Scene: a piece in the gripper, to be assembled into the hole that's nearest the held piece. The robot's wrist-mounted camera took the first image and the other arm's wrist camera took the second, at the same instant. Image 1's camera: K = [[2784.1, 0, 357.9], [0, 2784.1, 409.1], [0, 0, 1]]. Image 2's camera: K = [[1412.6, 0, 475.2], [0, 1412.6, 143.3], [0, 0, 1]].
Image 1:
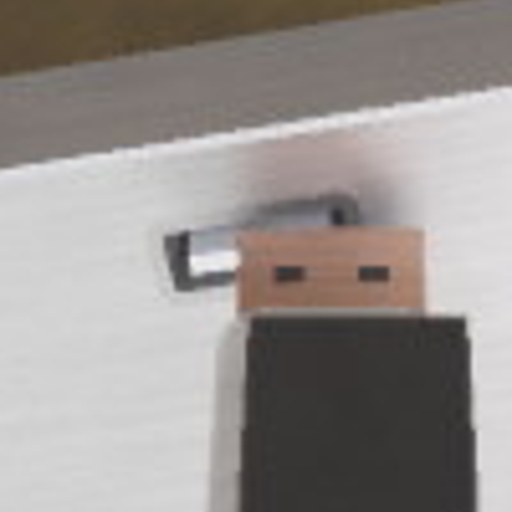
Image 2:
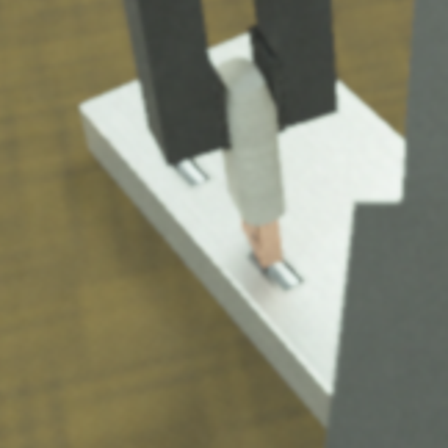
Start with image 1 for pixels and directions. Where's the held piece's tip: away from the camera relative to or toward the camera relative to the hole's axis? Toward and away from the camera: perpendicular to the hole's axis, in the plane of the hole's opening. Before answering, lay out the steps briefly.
Image 1: leading end at [332, 256], hole at [258, 250]
Image 2: leading end at [262, 245], hole at [278, 268]
Let g be the gap along the axis, d the offset away from image 1's camera, and s the offset to the right in image 1
s ≈ 4.9 mm
In image 1 it looks 0.2 mm out along the axis: 0.54 g + 0.84 d - 0.02 s = 0.2
In image 2 it looks -2.5 mm across the axis (right is positive): 0.97 d - 0.25 s = -2.5
Solving: g = 2.6 mm, d = -1.3 mm
=> toward

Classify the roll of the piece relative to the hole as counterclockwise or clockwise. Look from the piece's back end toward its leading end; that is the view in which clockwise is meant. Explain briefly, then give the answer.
Across its leading end, its midline runs from [240, 256] to [423, 255]
Matched to the hole, that would run from [242, 270] to [422, 241]
So it's rolled about 10° clockwise
=> clockwise

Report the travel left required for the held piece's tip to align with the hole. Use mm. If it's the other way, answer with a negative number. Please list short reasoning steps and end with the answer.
Leading end at [332, 256], hole at [258, 250]
Gap along the axis ≈ 2.6 mm
Pushed straight in, it lands at [332, 235]
Its miss has a component of 73.6 px right
Scale that way ≈ 15.11 px/mm
Offset = 73.6 / 15.11 = 4.9 mm
=> 4.9
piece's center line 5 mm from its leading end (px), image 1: [331, 298]
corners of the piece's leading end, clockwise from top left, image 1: [239, 227], [424, 226], [423, 284], [240, 285]
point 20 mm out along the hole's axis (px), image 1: [250, 428]
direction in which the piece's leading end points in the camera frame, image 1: [-0.01, -0.59, 0.81]
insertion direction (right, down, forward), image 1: [-0.01, -0.59, 0.81]
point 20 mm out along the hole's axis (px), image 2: [269, 195]
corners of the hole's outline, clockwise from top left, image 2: [251, 255], [272, 245], [305, 281], [284, 292]
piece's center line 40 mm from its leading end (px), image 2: [242, 88]
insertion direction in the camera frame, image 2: [-0.01, 0.74, 0.67]
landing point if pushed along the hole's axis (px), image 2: [263, 254]

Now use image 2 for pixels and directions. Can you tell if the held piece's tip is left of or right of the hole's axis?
left

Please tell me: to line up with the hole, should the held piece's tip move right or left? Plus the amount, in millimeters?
right, 2.5 mm
